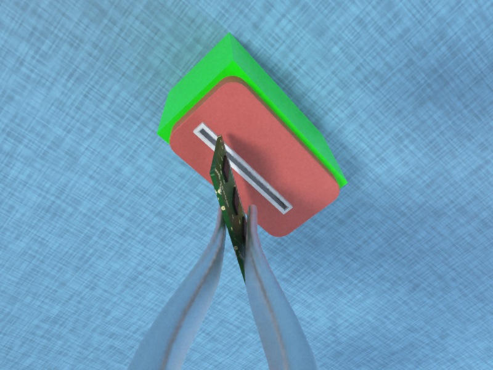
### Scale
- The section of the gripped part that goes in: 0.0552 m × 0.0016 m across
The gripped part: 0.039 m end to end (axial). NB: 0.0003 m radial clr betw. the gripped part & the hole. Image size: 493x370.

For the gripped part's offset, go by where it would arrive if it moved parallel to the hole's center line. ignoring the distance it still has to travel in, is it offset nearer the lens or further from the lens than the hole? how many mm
further from the lens, 5.1 mm
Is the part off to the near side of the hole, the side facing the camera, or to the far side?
far
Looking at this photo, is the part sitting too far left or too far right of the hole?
It's sitting too far left.
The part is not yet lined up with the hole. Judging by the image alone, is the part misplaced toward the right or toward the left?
Toward the left
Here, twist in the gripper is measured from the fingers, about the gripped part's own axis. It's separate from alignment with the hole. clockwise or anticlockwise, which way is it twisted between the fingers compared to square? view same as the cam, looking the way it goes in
anticlockwise
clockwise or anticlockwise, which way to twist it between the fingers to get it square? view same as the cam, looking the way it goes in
clockwise
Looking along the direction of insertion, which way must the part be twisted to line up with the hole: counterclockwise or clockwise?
counterclockwise
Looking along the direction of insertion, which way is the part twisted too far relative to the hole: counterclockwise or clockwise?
clockwise
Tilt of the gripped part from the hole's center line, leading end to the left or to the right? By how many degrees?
Right, 3°
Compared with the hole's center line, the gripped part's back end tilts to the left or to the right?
Left
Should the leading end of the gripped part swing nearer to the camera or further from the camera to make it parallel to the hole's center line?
Nearer
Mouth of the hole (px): [246, 172]
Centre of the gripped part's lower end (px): [237, 194]
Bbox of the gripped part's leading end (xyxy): [218, 136, 254, 245]
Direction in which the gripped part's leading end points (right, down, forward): [0.01, -0.42, 0.91]
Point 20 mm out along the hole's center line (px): [249, 196]
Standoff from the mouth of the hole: 9.3 mm
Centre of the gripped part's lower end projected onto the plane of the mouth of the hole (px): [236, 183]
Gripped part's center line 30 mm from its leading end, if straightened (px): [240, 237]
